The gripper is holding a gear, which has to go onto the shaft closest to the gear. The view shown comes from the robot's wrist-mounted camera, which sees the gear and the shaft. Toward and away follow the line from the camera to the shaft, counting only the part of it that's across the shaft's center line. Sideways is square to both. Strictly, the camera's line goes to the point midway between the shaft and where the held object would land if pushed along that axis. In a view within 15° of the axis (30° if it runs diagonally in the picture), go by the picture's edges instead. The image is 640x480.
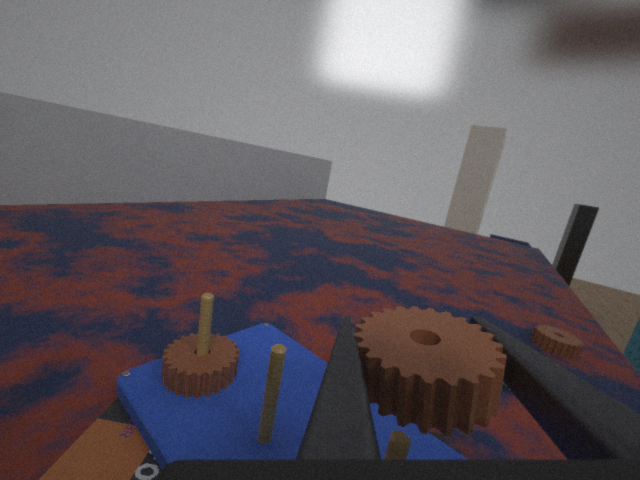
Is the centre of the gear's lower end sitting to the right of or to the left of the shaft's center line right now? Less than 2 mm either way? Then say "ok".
ok
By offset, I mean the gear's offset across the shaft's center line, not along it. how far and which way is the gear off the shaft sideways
1 mm right
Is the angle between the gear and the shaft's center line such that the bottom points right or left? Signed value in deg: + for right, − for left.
9
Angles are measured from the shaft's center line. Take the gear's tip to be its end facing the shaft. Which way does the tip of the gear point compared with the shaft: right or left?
Right
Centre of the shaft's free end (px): [401, 436]
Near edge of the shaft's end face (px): [399, 441]
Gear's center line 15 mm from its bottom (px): [424, 339]
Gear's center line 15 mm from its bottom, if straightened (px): [432, 340]
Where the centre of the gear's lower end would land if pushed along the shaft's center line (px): [404, 437]
